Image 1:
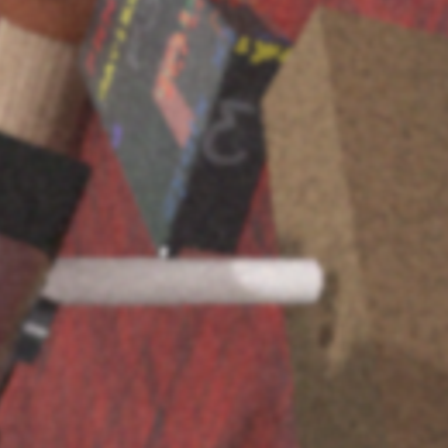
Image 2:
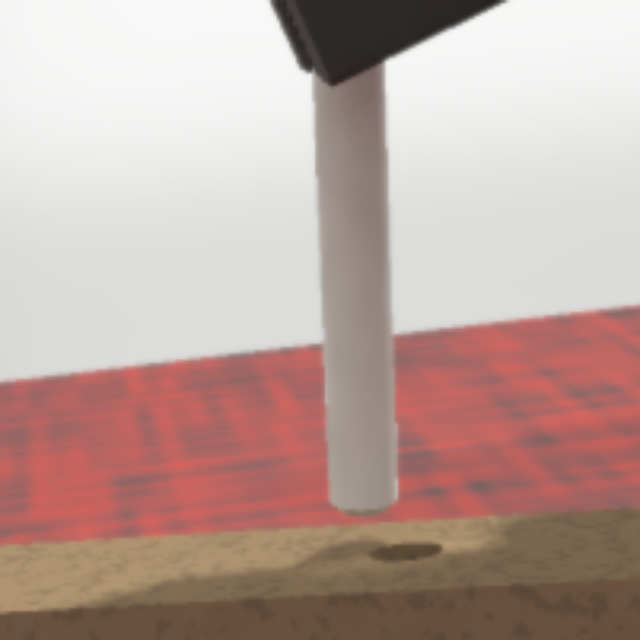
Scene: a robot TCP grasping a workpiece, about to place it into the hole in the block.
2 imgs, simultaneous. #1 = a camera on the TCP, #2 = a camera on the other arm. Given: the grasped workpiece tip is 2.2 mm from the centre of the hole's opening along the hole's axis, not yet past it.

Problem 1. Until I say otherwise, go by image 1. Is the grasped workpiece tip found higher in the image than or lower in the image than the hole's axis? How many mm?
5 mm higher
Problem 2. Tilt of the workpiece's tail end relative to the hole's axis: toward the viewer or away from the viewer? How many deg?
2.0 degrees away
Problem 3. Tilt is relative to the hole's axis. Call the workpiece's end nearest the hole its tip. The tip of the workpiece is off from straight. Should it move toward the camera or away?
away
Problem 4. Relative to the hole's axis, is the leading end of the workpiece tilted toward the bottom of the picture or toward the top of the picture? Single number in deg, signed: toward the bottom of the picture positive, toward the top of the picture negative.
-7.7
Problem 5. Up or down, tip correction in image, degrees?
Down 7.7°
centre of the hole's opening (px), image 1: (327,327)
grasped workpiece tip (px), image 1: (318,281)
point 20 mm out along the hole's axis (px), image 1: (149,303)
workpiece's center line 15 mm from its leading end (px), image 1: (182,281)
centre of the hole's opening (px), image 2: (406,551)
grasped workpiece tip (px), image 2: (364,509)
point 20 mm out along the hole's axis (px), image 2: (375,236)
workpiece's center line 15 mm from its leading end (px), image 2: (356,282)
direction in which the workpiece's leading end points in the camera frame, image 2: [0.03, 0.89, 0.45]
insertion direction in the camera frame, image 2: [0.10, 0.94, 0.33]
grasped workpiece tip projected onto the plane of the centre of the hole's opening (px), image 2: (367,541)
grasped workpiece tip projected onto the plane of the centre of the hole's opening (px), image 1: (337,284)
